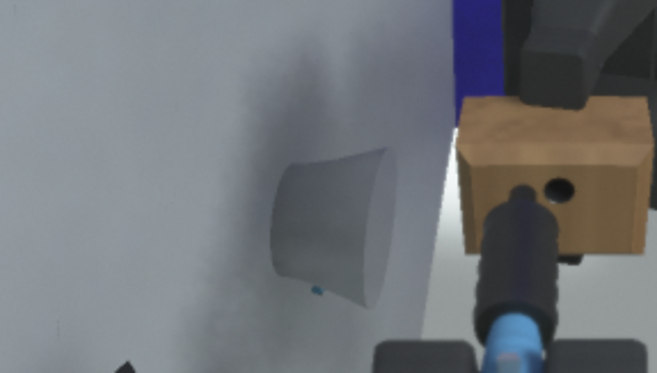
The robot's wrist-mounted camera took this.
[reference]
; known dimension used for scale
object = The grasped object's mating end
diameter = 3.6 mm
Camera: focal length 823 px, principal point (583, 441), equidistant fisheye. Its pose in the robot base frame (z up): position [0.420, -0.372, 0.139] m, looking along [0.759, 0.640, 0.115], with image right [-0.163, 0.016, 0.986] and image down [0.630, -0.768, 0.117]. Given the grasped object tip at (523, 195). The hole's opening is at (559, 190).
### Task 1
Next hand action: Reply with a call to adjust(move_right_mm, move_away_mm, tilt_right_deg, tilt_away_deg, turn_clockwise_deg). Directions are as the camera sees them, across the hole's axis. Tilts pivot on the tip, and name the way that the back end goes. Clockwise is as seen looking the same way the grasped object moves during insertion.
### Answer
adjust(4.8, 4.0, 0, 0, 0)
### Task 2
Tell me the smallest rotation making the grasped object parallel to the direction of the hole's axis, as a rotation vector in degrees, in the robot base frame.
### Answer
[0, 0, 0]
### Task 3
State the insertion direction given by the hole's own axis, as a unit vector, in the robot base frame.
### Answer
[-0.02, 1.00, -0.04]
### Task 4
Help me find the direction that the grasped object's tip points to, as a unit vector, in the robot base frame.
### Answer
[-0.02, 1.00, -0.04]
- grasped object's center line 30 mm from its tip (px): (512, 364)
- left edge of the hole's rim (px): (544, 190)
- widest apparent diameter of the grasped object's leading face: 28 px
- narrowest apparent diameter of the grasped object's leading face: 23 px
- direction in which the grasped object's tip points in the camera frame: [-0.02, -0.79, 0.62]
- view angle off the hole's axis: 34°
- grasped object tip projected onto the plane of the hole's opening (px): (525, 165)
